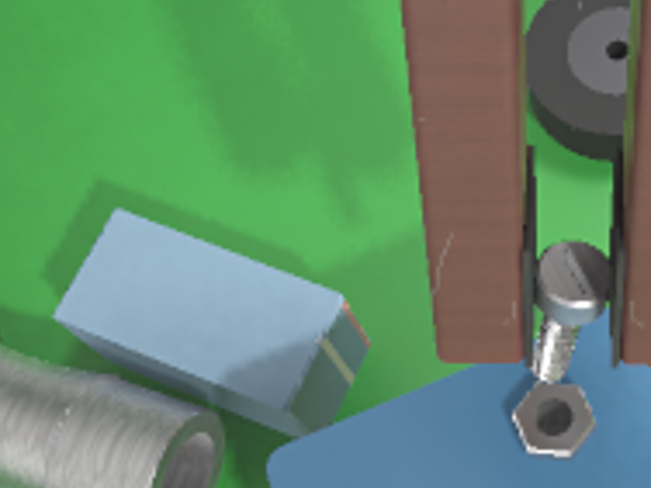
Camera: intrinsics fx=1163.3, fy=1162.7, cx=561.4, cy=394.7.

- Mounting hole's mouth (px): (553,417)
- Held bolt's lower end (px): (549,366)
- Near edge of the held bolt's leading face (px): (553,382)
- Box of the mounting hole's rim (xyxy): [534, 398, 573, 435]
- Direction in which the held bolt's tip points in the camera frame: [-0.14, 0.45, 0.88]
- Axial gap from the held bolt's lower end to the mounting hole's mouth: 15 mm
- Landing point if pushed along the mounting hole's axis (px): (556,401)
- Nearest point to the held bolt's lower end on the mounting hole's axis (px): (545,383)

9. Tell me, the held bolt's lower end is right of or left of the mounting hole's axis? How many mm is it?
Right, 1 mm

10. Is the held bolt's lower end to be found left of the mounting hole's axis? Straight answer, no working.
No

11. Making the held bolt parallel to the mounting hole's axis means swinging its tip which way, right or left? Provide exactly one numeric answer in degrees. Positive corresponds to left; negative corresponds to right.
-14

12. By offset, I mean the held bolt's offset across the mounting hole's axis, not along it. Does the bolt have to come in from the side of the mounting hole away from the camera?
Yes

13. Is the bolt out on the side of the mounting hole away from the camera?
Yes

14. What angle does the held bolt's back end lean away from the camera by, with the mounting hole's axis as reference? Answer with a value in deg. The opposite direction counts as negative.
+6

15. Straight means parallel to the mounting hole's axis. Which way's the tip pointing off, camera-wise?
Toward the camera.
